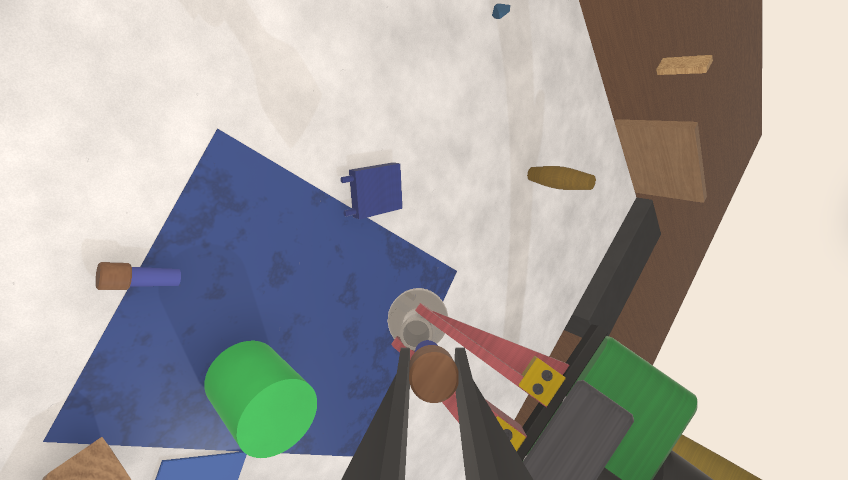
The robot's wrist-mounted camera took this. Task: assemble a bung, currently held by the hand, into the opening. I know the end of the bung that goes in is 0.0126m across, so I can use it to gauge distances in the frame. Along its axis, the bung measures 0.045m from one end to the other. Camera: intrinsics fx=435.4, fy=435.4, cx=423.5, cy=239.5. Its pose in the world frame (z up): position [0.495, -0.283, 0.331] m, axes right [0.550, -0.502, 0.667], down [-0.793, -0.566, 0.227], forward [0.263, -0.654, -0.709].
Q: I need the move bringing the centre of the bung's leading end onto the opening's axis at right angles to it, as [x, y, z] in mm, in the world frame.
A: [1.2, 5.5, -5.2]
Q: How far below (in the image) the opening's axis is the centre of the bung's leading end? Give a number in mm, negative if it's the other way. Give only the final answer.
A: 5
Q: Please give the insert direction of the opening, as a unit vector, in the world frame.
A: [0.20, -0.70, -0.69]
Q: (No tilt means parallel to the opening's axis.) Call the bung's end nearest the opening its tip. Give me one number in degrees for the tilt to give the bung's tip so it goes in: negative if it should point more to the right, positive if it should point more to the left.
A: -3°
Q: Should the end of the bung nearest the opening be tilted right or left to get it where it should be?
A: right
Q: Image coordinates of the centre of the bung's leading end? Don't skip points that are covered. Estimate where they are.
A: (427, 353)
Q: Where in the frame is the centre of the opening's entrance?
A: (416, 333)
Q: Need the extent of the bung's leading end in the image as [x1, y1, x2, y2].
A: [414, 340, 440, 366]
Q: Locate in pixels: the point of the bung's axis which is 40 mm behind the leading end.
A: (433, 374)
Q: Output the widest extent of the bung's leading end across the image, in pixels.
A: 26 px
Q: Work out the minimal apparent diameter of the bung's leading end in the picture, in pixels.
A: 26 px
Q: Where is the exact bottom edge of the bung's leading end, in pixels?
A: (427, 366)
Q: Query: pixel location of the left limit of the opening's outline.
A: (403, 333)
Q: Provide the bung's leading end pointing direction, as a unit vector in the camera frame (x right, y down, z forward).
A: [-0.04, 0.07, 1.00]
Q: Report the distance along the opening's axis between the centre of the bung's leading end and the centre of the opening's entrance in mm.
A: Hard to tell from nearly end-on: roughly 11 to 35 mm. A look from the side would help.
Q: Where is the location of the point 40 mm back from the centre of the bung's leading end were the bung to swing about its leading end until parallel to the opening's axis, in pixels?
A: (428, 373)
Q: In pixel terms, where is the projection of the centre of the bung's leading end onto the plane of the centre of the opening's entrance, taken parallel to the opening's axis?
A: (427, 344)
